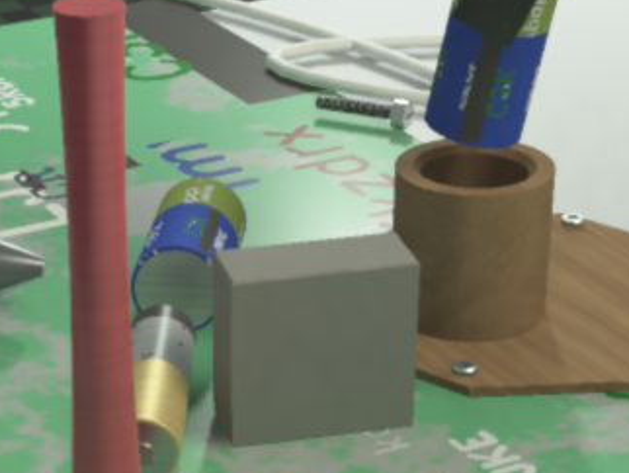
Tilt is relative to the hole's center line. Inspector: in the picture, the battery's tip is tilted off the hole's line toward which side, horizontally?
Left
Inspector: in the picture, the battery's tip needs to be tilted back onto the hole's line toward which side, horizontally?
Right
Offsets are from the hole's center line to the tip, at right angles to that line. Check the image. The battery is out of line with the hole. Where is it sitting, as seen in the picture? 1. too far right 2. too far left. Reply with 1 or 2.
2
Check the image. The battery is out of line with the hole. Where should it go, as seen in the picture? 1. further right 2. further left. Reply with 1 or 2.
1
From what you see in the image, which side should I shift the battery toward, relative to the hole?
The right
